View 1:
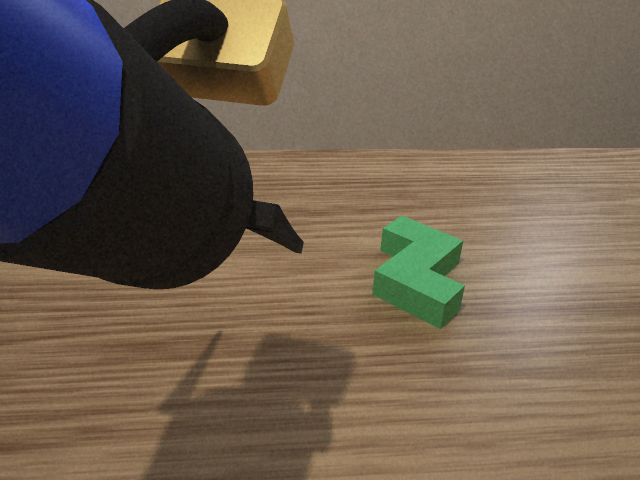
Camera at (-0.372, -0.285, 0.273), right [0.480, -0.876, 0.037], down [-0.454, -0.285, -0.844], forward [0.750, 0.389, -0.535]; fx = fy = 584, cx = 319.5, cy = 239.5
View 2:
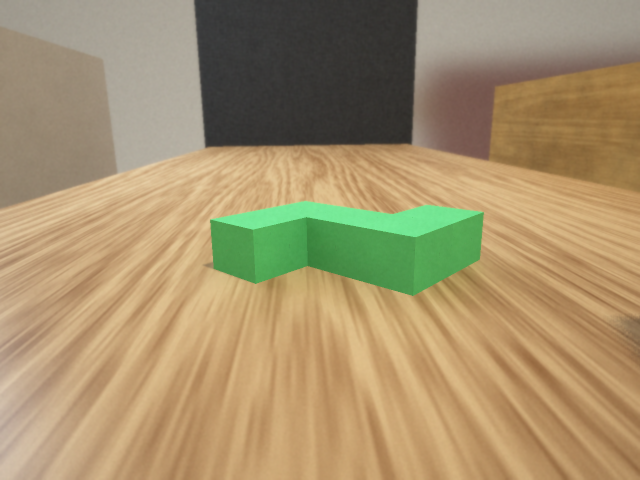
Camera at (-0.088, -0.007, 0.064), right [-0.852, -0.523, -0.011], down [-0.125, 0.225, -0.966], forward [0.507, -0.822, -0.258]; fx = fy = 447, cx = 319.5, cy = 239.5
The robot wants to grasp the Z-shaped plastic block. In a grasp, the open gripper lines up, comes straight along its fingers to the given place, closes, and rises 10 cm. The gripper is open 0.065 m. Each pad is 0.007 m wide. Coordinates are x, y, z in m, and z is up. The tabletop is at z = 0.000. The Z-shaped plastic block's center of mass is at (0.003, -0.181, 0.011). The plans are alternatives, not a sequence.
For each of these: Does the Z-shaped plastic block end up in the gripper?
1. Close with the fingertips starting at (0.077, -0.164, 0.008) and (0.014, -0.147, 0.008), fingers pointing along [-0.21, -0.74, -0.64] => Yes
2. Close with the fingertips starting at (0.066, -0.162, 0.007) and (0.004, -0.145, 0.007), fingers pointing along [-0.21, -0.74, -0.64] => Yes
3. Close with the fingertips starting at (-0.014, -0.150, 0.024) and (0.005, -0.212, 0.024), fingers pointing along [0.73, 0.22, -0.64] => No
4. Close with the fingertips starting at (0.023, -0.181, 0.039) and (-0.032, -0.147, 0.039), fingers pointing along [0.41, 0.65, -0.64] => No
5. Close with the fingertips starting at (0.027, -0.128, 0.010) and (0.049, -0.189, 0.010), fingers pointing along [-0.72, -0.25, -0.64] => No
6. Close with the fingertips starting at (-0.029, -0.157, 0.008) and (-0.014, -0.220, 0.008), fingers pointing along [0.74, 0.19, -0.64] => No
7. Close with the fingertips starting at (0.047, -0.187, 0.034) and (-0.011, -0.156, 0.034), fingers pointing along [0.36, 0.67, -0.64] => No
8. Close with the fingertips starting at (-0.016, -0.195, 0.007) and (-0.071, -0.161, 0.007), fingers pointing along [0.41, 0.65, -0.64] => No
